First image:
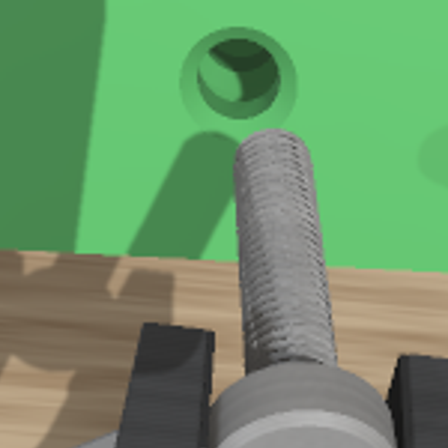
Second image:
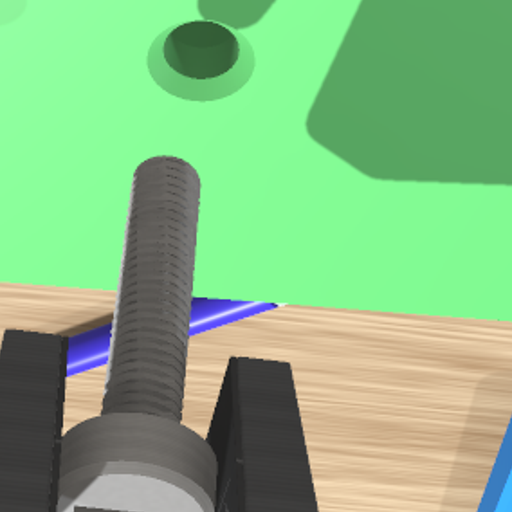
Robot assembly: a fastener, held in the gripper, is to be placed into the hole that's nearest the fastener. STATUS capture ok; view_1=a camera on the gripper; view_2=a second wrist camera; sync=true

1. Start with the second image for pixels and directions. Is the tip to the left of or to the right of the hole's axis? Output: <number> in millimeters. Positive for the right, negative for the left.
-3.5

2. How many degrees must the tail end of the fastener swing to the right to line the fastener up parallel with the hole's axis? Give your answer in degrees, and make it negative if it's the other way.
2

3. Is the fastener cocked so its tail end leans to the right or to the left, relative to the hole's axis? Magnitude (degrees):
left, 2 degrees

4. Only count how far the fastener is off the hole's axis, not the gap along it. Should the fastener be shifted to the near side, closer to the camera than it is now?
No

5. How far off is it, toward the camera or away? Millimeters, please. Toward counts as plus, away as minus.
+0.6 mm

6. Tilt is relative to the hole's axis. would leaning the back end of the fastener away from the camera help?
yes

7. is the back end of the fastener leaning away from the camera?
no
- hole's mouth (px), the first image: (238, 85)
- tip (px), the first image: (272, 161)
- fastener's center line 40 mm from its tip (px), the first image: (298, 437)
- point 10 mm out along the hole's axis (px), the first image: (237, 120)
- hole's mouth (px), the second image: (200, 62)
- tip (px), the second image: (166, 181)
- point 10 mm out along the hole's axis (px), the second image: (199, 124)
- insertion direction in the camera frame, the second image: [0.03, -0.89, 0.46]
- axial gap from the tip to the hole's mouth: 19.1 mm
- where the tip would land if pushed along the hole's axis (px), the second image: (172, 57)
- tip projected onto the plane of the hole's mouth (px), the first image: (270, 91)

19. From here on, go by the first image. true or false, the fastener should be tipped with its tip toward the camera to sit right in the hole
false

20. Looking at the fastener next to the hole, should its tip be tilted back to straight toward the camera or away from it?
Its tip should be tilted back away from the camera.
